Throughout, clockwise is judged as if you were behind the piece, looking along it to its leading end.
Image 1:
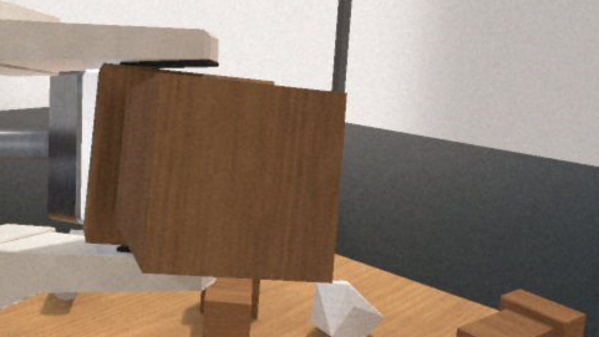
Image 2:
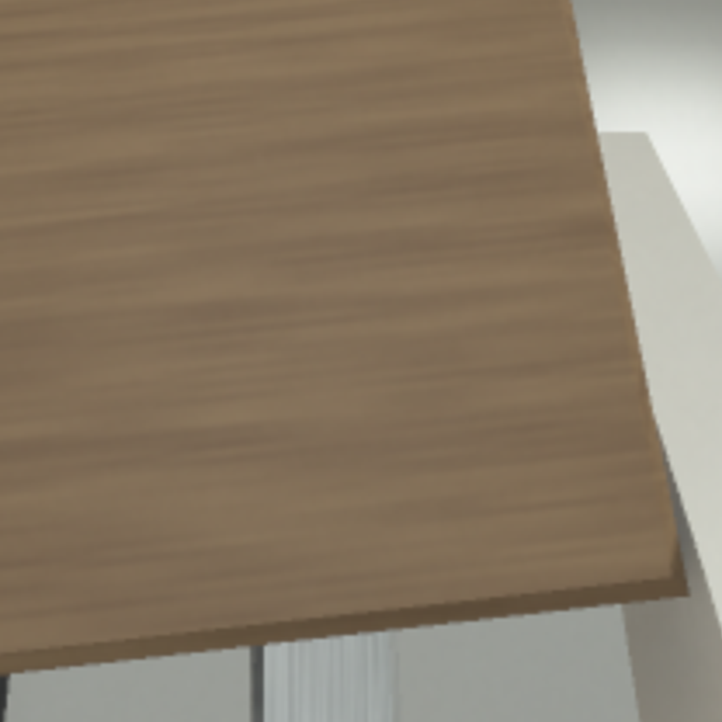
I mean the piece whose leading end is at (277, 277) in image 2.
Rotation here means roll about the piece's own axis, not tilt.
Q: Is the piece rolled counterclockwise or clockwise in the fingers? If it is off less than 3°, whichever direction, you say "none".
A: Counterclockwise
